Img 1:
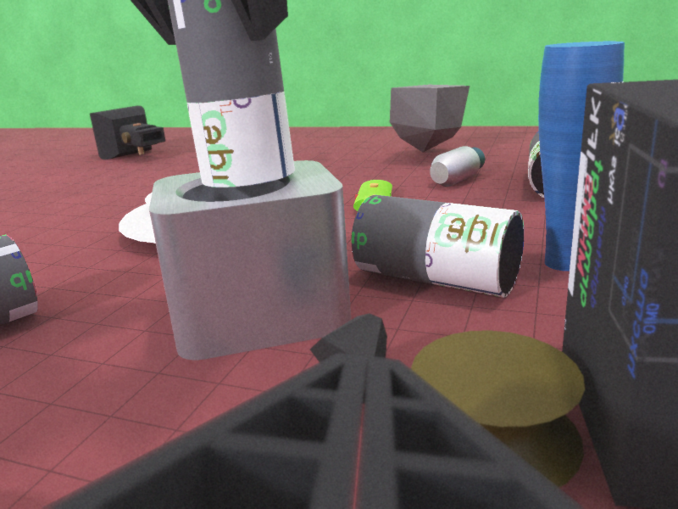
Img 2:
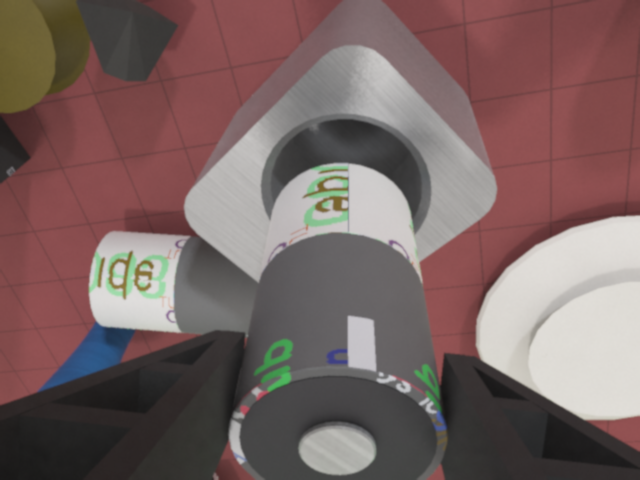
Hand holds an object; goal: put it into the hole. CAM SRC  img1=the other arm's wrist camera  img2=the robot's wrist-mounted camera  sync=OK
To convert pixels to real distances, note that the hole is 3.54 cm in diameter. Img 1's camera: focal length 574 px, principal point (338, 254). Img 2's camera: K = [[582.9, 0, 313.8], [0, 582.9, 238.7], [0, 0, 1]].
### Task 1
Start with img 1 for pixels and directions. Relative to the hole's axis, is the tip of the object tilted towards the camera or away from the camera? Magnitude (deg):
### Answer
towards, 2.9°

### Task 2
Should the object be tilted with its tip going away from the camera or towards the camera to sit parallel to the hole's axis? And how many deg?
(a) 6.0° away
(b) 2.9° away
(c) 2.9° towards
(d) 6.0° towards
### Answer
b

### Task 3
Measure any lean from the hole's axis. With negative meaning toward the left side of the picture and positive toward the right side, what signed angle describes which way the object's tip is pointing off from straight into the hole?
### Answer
+1.8°

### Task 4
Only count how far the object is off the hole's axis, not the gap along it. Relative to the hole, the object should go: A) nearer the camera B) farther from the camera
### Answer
A
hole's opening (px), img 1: (233, 184)
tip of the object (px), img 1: (248, 176)
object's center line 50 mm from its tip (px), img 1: (224, 26)
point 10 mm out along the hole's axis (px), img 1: (229, 156)
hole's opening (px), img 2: (344, 194)
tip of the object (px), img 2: (340, 225)
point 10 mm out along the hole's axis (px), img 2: (342, 217)
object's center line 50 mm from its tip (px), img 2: (338, 388)
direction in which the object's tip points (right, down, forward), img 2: [0.05, -0.56, 0.83]
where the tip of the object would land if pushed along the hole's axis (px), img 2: (341, 222)
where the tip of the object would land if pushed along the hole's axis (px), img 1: (249, 179)
